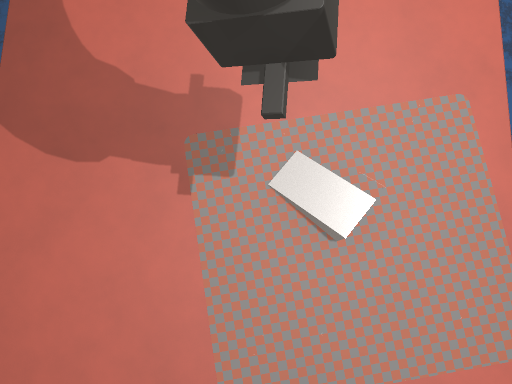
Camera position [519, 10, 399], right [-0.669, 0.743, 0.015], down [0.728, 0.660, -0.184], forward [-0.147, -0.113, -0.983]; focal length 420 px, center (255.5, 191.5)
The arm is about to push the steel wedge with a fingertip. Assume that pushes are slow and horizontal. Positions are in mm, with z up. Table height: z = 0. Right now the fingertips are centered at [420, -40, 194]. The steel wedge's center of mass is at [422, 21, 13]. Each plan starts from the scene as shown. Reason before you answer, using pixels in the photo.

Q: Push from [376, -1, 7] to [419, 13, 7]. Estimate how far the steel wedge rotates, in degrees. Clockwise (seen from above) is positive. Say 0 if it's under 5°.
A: Center of mass: [328, 201]
Path: [339, 152] to [322, 193]
Looking along the push, its line passes 7 mm right of the center of mass.
Pushing on the right turns it counterclockwise.
Answer: -32

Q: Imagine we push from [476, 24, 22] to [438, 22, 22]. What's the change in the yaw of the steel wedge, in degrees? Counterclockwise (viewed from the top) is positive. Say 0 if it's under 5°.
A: Center of mass: [328, 201]
Path: [293, 245] to [319, 213]
The line of the push goes through the center of mass.
That leaves almost no lever to turn it.
Answer: 0

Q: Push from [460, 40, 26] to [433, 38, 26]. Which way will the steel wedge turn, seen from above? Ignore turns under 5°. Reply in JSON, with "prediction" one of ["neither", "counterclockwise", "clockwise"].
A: Center of mass: [328, 201]
Path: [319, 243] to [337, 220]
Looking along the push, its line passes 17 mm right of the center of mass.
Pushing on the right turns it counterclockwise.
Answer: {"prediction": "counterclockwise"}

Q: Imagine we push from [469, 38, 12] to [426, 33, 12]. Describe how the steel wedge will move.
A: Center of mass: [328, 201]
Path: [308, 250] to [335, 212]
Looking along the push, its line passes 11 mm right of the center of mass.
Pushing on the right turns it counterclockwise.
Answer: It slides, and turns counterclockwise by about 20° (seen from above).
